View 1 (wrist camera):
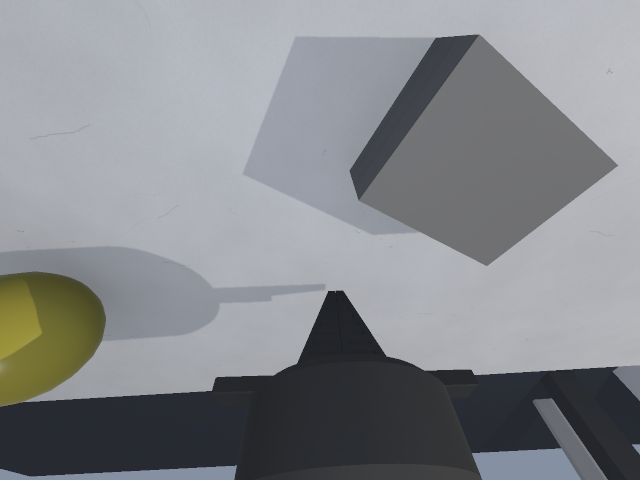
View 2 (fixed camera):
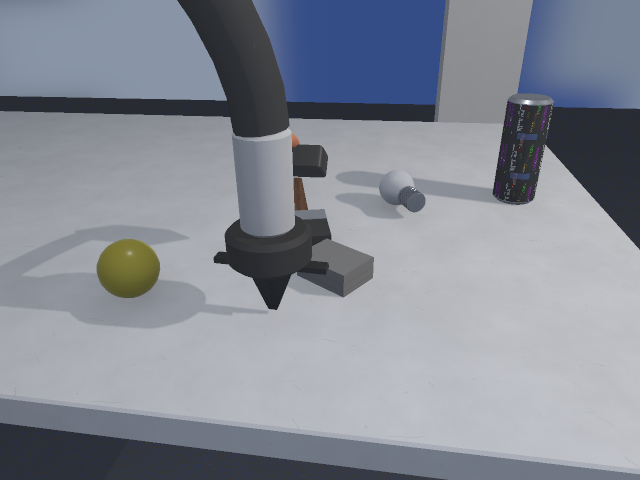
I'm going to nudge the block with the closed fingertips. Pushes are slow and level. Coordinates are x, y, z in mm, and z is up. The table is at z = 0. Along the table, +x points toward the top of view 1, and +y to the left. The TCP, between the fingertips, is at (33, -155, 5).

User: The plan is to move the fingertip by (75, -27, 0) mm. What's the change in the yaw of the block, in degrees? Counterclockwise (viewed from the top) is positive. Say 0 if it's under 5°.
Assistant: -19

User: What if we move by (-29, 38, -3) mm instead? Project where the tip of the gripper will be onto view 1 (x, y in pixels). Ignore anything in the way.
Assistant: (270, 322)
